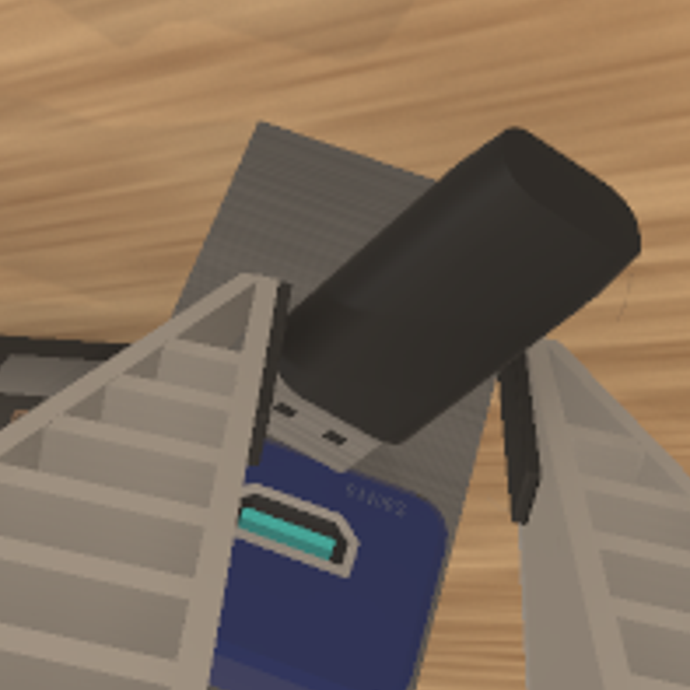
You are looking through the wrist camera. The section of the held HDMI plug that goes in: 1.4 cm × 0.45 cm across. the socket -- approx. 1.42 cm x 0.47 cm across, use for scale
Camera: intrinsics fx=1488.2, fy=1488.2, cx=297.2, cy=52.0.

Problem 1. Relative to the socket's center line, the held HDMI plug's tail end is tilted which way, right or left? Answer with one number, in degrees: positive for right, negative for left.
+25.7
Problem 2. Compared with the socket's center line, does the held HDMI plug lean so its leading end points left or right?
left
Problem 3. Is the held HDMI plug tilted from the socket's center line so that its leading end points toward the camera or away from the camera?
toward
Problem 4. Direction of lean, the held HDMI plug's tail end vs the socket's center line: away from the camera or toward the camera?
away
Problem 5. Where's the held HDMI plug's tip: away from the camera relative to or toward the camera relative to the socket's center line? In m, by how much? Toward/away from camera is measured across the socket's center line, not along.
0.002 m toward
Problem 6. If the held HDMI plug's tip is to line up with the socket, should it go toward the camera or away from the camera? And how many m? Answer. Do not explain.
0.002 m away
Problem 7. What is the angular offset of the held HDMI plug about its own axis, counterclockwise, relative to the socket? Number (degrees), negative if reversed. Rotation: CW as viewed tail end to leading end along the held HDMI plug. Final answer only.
+8.6
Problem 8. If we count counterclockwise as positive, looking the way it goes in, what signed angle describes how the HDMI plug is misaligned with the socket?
8.6°
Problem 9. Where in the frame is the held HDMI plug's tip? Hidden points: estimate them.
(286, 426)
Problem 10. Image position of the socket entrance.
(289, 525)
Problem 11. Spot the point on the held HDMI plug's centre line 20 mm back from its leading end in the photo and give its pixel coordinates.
(411, 324)
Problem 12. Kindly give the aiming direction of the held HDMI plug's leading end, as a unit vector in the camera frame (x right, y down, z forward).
[-0.59, 0.61, 0.52]
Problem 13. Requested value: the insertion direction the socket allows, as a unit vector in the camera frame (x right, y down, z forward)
[-0.13, 0.65, 0.74]
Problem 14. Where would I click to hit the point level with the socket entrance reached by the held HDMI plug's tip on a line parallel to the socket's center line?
(257, 532)
